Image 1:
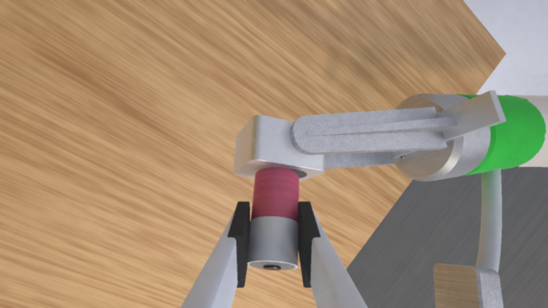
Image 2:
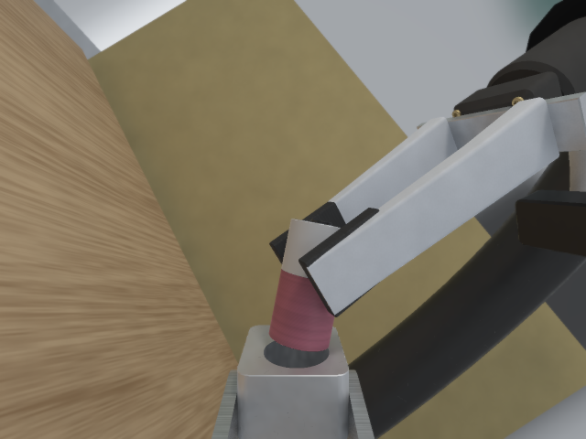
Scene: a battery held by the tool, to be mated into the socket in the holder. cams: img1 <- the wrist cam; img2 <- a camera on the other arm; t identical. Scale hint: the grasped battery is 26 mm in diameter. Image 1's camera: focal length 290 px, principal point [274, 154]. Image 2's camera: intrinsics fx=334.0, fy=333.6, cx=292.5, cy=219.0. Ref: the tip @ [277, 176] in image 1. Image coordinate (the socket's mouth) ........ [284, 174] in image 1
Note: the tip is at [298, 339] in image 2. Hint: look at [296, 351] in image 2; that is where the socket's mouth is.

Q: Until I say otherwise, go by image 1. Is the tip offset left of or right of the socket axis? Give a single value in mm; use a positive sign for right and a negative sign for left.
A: -4
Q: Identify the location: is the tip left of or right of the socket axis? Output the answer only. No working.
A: left
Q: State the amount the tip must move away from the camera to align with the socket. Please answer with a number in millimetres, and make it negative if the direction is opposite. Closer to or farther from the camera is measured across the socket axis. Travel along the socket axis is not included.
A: 3
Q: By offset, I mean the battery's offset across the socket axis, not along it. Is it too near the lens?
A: Yes
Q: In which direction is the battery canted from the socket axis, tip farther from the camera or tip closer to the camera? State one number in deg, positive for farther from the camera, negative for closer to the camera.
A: 12
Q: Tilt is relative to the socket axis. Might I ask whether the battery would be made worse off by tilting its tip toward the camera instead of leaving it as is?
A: No
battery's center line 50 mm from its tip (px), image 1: [272, 266]
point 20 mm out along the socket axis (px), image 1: [283, 207]
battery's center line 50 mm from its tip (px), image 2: [321, 224]
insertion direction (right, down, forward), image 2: [0.00, 1.00, 0.08]
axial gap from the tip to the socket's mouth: 3 mm
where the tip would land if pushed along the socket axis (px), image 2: [298, 345]
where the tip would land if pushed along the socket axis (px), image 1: [277, 172]
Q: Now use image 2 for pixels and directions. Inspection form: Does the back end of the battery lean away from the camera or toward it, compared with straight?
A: The back end leans 5° away from the camera.
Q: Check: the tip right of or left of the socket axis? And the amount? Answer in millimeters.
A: right, 1 mm
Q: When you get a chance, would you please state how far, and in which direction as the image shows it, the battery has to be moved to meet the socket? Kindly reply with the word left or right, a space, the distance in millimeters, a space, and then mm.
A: left 1 mm
